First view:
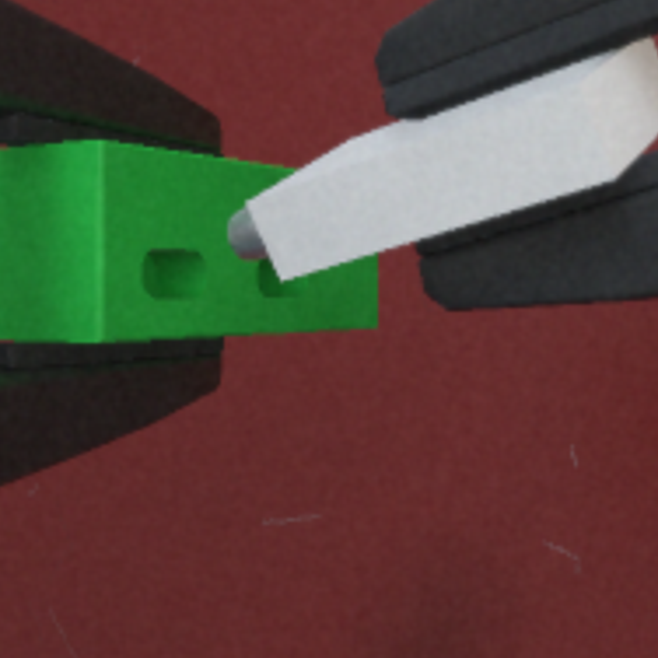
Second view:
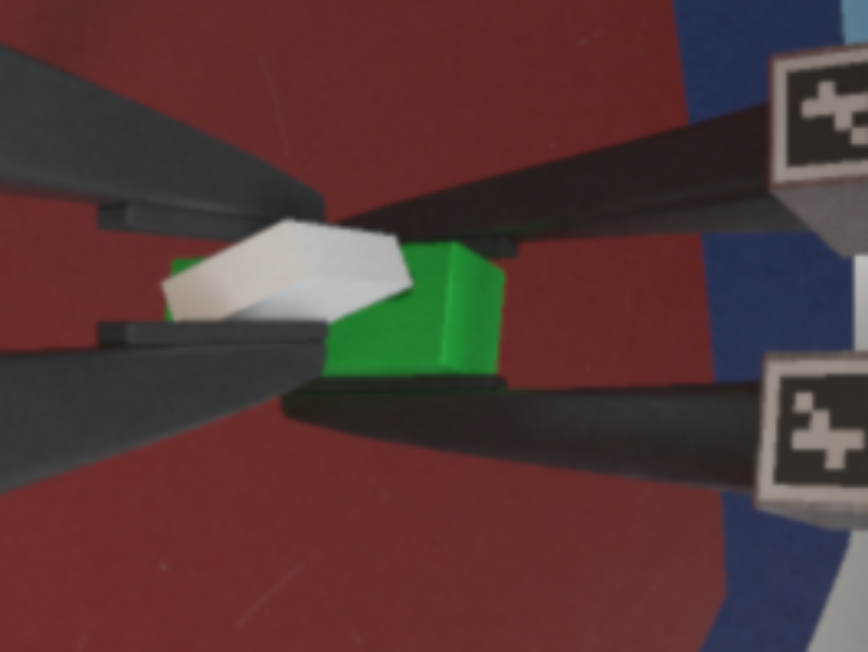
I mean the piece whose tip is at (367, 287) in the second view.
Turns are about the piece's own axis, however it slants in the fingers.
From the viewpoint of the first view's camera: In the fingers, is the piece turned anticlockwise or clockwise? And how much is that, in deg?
22° anticlockwise
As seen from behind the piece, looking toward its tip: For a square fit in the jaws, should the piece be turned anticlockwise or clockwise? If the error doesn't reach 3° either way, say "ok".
clockwise
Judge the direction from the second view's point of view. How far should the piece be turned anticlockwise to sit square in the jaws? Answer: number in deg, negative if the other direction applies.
-22
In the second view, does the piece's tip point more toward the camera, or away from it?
away
